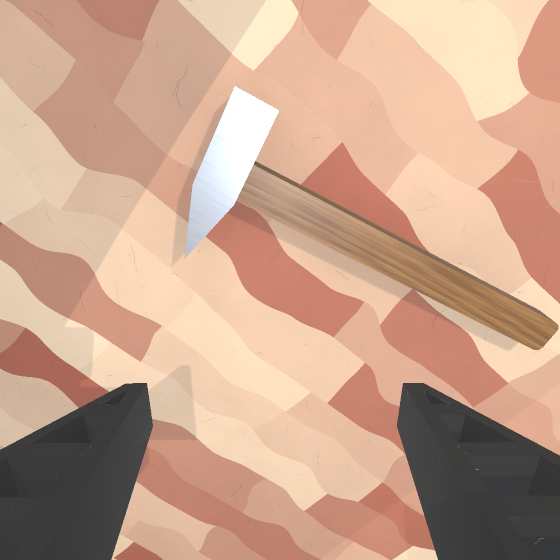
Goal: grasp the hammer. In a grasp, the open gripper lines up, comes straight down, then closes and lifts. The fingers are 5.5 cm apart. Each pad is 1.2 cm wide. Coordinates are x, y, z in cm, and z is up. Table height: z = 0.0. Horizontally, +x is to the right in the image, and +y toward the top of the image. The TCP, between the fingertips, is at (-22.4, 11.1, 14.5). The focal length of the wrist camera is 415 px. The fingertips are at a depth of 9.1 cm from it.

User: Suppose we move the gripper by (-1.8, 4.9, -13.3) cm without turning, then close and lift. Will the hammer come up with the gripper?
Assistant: Yes

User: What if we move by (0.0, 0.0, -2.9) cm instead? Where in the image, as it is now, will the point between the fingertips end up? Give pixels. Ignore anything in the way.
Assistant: (275, 337)
